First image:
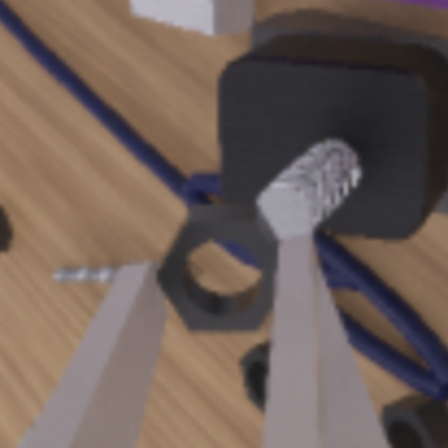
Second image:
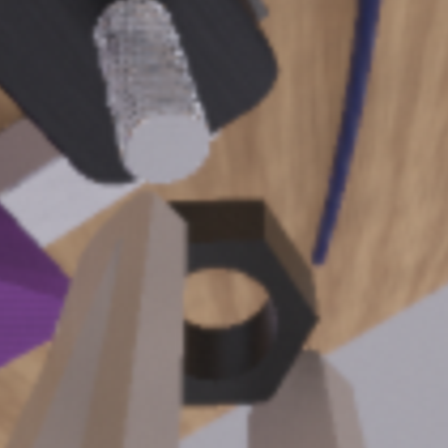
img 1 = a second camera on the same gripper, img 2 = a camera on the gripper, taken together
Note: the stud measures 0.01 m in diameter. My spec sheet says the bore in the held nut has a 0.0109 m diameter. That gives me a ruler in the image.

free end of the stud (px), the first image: (284, 215)
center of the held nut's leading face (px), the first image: (226, 258)
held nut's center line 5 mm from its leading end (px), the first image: (224, 270)
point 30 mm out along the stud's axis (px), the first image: (207, 290)
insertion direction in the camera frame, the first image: [0.33, -0.39, 0.86]
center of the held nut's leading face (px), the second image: (217, 275)
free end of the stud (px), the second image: (167, 149)
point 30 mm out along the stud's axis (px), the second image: (228, 364)
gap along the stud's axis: 18 mm
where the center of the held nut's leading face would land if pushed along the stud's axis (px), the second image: (182, 160)
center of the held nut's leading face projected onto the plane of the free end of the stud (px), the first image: (270, 216)
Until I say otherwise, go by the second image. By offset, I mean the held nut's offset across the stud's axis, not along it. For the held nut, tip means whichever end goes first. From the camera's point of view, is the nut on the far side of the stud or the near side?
The far side
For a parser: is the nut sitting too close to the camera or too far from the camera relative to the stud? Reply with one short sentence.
It is too far from the camera.
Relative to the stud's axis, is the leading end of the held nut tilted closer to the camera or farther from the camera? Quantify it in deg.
farther, 17 degrees
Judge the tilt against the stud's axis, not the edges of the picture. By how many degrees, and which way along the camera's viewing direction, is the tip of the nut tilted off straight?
17° away from the camera
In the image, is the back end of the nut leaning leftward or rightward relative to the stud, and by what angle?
Leftward, 9°
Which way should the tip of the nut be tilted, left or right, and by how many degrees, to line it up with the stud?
Left, 9 degrees
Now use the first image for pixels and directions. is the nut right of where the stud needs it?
no
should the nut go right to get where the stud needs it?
yes
